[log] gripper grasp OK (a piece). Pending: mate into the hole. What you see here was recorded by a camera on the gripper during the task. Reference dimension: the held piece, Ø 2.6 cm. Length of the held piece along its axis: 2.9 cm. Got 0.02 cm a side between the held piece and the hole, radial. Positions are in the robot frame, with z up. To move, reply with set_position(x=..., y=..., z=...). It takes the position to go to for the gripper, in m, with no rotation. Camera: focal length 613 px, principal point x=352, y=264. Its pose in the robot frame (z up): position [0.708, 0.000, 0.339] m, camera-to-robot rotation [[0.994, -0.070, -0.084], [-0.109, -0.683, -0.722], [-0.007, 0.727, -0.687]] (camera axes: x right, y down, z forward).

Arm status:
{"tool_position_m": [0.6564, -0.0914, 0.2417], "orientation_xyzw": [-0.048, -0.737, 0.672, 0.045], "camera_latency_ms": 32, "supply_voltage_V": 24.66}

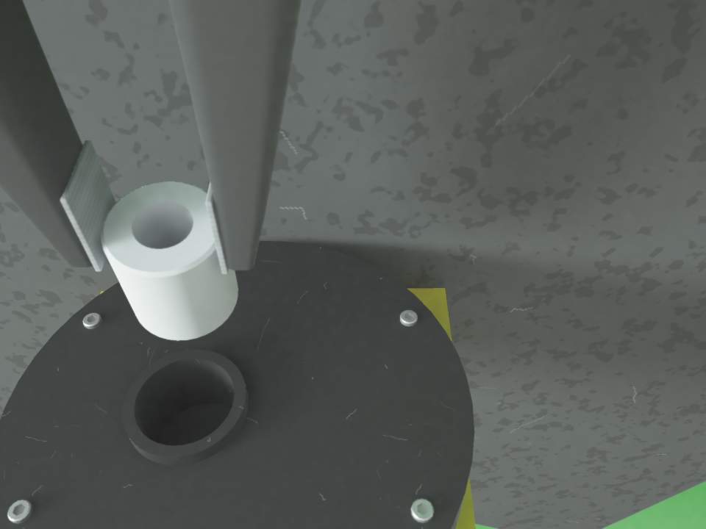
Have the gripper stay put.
set_position(x=0.6564, y=-0.0914, z=0.2417)

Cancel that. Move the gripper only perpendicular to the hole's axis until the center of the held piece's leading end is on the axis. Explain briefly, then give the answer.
Now at [0.6564, -0.0914, 0.2417]
Move by [-0.0033, 0.0003, 0.0148]
x: 0.6564 - 0.0033 = 0.6531
y: -0.0914 + 0.0003 = -0.0911
z: 0.2417 + 0.0148 = 0.2565
=> set_position(x=0.6531, y=-0.0911, z=0.2565)

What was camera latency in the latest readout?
32 ms
